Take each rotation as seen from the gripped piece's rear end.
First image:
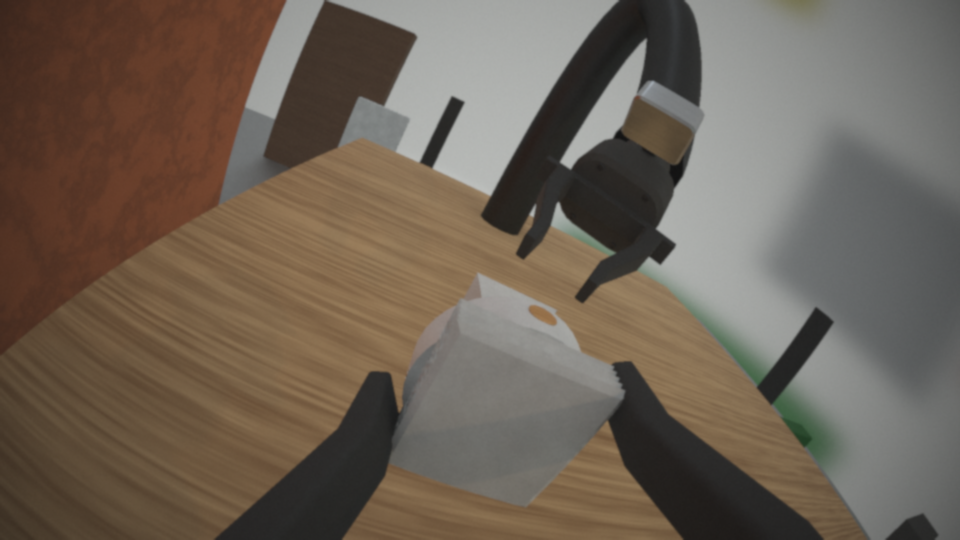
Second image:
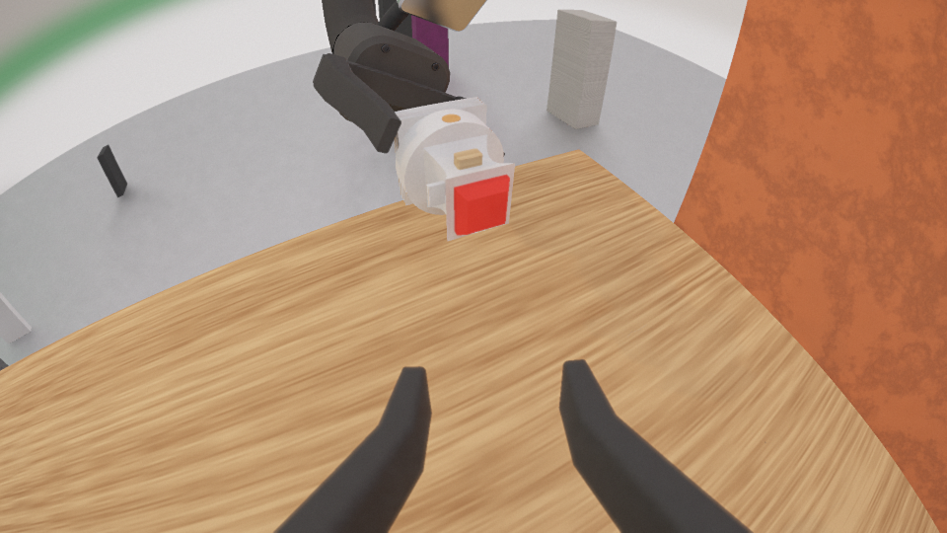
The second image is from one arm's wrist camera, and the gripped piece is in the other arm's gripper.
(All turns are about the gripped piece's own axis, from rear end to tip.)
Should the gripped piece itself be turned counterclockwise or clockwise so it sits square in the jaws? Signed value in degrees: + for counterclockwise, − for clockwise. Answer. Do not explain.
29
